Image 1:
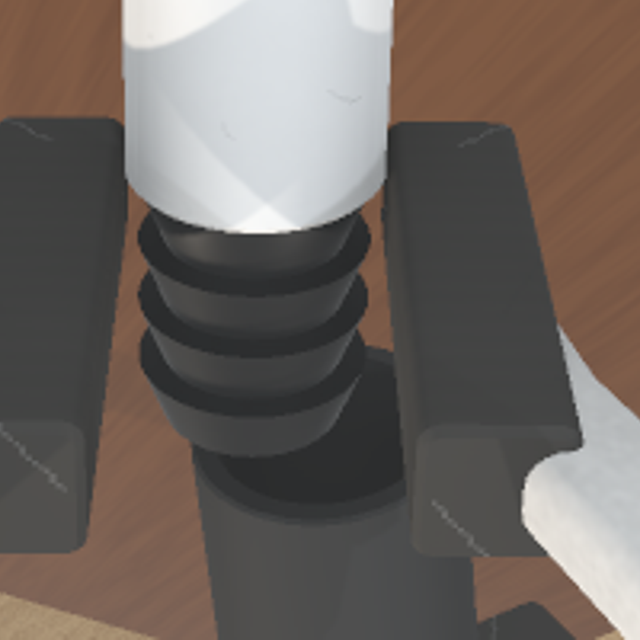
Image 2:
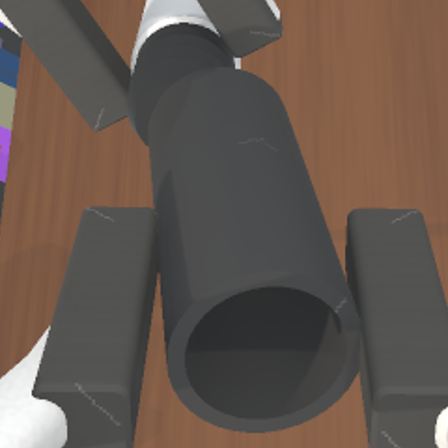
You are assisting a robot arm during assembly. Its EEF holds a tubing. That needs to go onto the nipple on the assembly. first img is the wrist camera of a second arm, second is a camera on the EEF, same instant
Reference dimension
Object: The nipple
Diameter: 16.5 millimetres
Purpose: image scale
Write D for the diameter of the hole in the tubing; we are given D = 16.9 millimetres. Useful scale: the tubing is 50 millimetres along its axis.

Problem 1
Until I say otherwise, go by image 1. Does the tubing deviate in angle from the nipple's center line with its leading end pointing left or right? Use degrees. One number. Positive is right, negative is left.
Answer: -7
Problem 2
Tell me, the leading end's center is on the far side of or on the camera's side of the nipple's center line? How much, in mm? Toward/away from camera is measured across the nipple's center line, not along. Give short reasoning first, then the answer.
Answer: Image 1: leading end at (325, 425), nipple at (251, 402)
Image 2: leading end at (218, 130), nipple at (177, 120)
Let g be the gap along the axis, d the offset away from image 1's camera, and s the offset to the right in image 1
s ≈ 5.5 mm
In image 1 it looks 1.6 mm out along the axis: 0.82 g - 0.57 d + 0.01 s = 1.6
In image 2 it looks 0.6 mm out along the axis: 0.46 g + 0.68 d - 0.57 s = 0.6
Solving: g = 3.9 mm, d = 2.9 mm
=> far side, 2.9 mm
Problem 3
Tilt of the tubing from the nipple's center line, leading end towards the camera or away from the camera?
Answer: towards
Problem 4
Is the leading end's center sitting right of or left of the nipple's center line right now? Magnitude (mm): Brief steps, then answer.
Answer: Leading end at (325, 425), nipple at (251, 402)
Gap along the axis ≈ 3.9 mm
Pushed straight on, it lands at (327, 381)
Its miss has a component of 75.0 px right
Scale that way ≈ 13.55 px/mm
Offset = 75.0 / 13.55 = 5.5 mm
=> right, 5.5 mm
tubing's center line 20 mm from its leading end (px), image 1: (347, 629)
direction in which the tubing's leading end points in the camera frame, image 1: [-0.09, -0.92, -0.37]
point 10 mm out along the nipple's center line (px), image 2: (172, 153)
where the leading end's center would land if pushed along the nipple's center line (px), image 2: (219, 118)
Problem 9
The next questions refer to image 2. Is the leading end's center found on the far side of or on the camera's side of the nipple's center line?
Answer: camera's side
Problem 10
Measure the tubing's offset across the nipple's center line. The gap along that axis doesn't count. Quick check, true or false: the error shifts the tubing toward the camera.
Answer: True
